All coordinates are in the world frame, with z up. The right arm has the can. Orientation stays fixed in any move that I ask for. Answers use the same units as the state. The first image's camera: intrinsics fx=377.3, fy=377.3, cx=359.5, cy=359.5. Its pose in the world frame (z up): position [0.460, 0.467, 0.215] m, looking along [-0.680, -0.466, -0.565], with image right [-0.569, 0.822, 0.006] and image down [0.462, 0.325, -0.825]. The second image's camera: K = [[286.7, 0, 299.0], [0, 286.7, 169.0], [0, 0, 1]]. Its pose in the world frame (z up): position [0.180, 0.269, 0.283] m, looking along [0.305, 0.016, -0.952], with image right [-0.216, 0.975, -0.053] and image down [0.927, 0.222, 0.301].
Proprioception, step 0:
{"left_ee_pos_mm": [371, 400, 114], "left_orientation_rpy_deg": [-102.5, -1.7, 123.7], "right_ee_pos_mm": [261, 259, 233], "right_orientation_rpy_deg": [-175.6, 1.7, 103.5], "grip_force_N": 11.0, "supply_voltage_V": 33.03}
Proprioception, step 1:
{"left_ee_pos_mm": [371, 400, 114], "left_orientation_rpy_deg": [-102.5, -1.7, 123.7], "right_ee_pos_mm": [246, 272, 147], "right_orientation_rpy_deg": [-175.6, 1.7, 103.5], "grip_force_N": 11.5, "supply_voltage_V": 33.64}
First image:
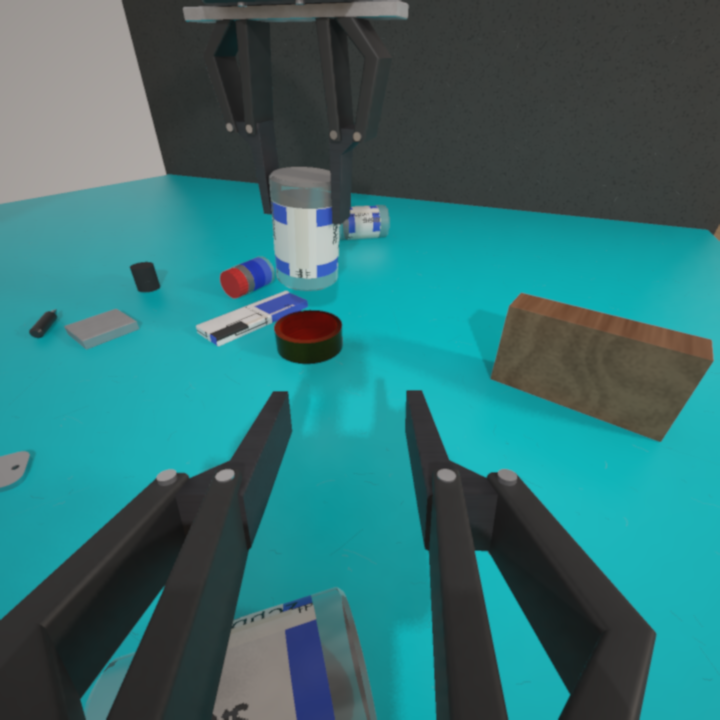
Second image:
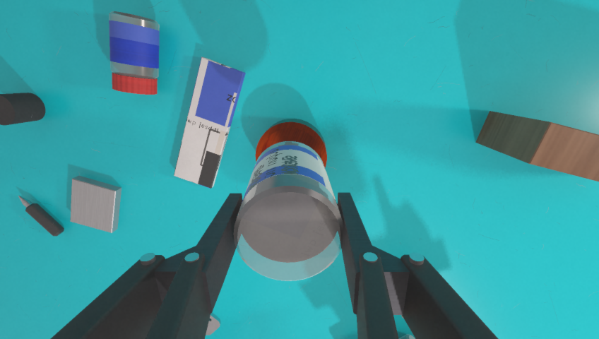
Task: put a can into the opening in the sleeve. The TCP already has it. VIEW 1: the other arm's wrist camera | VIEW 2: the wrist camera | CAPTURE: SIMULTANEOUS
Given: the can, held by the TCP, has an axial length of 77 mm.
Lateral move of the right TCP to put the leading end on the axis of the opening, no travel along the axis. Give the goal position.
[247, 269, 147]
